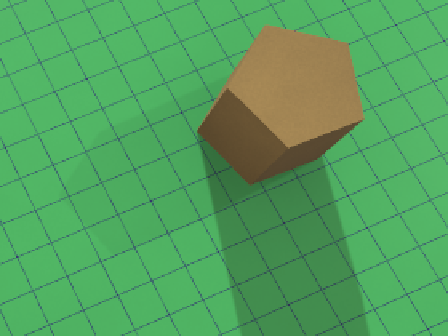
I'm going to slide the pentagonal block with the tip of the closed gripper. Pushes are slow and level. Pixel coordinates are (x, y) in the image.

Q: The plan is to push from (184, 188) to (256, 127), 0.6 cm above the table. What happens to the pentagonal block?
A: It slides along with almost no turn.
